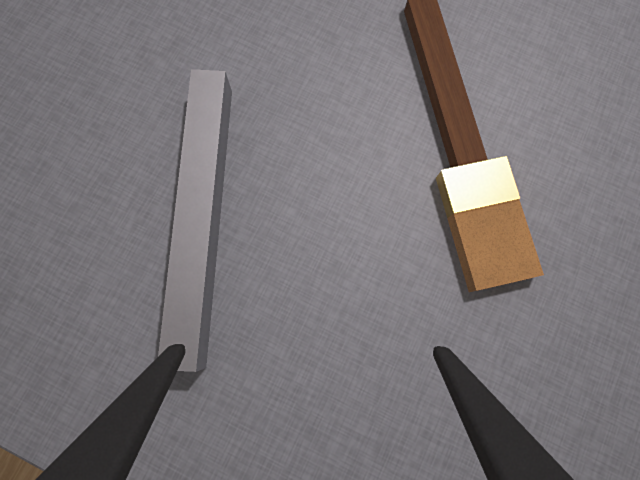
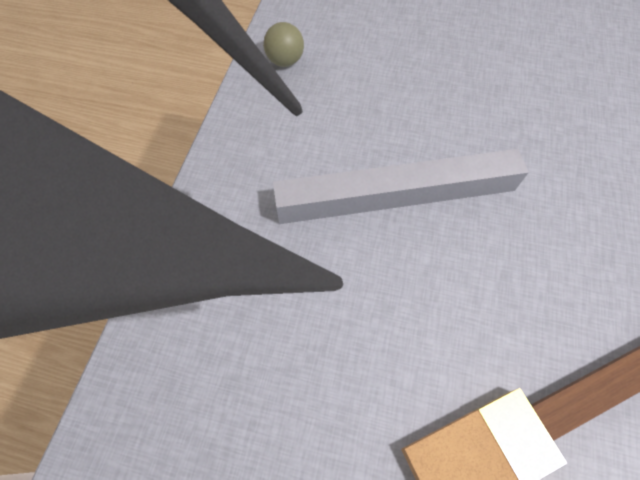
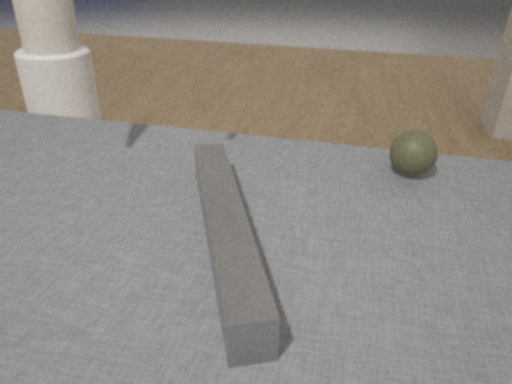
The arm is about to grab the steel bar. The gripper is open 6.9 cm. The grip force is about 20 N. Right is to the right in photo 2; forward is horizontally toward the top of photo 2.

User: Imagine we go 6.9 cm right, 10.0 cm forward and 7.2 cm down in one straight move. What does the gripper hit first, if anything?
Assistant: Nothing
